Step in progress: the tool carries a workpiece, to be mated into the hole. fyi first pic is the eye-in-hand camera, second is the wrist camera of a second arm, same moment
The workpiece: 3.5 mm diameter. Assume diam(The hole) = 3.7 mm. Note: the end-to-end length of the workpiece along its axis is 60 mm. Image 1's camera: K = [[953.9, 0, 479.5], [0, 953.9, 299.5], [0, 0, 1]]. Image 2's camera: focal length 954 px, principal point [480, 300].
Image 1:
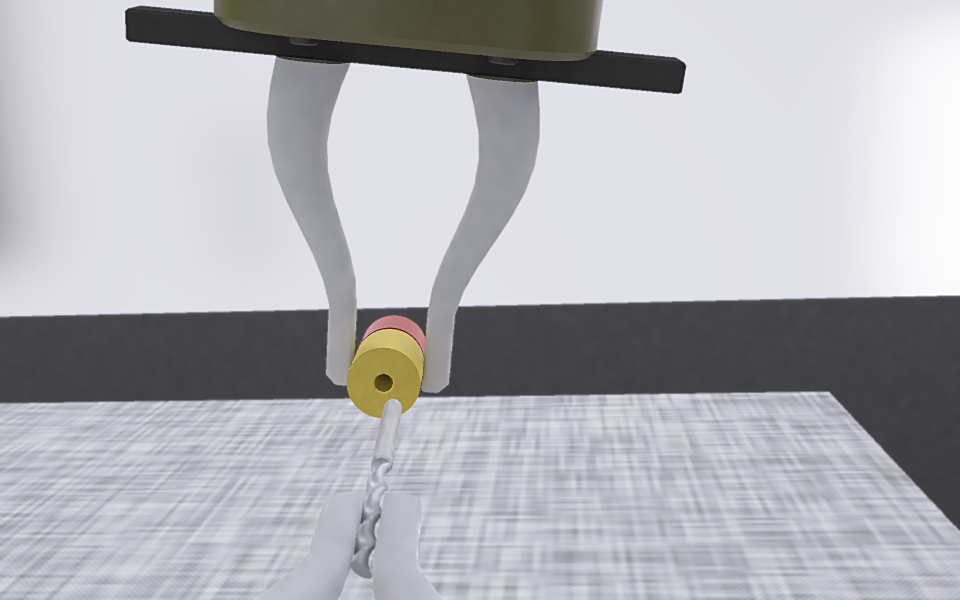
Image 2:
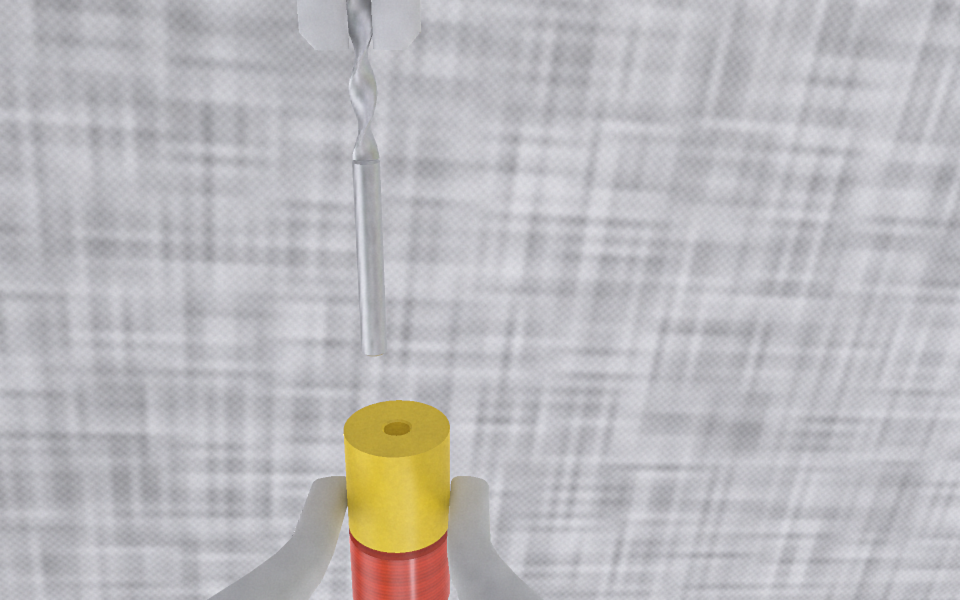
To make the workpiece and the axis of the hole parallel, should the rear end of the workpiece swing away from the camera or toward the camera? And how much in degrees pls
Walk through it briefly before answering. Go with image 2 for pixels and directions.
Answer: Leading end at [374, 352]
30 mm back along its center line: [364, 134]
If it were straight, that would be at [366, 136]
The difference has a component of 2.7 px away from the camera
At about 2.1 px/mm, that's 2.7 / 2.1 = 1.3 mm
Its rear end leans asin(1.3 / 30) = 2° that way, so its leading end points toward the camera
=> toward, 2°

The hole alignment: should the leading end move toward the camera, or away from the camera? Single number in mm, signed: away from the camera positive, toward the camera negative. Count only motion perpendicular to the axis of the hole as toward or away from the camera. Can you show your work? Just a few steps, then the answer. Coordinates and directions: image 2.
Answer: Image 2: leading end at [374, 352], hole at [396, 427]
Image 1: leading end at [393, 407], hole at [383, 383]
Let g be the gap along the axis, d the offset away from image 2's camera, and s the offset to the right in image 2
s ≈ -2.8 mm
In image 2 it looks 10.3 mm out along the axis: 0.85 g + 0.53 d + 0.01 s = 10.3
In image 1 it looks 3.8 mm out along the axis: 0.3 g + 0.91 d + 0.29 s = 3.8
Solving: g = 11.3 mm, d = 1.3 mm
=> -1.3

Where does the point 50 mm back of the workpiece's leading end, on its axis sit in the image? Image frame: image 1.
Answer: [368, 534]

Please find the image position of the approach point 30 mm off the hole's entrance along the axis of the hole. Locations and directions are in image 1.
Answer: [368, 434]

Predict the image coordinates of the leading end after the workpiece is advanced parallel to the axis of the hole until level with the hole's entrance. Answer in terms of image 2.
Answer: [377, 423]

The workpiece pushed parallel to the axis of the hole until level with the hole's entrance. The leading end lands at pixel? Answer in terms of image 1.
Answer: [397, 389]

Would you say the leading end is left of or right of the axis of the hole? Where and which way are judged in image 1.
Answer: right

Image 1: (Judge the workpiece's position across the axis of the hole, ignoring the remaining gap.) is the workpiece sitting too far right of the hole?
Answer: yes

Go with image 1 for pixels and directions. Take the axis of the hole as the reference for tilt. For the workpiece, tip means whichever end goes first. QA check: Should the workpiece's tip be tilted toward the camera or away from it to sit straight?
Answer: The tip should be tilted 2° away from the camera.
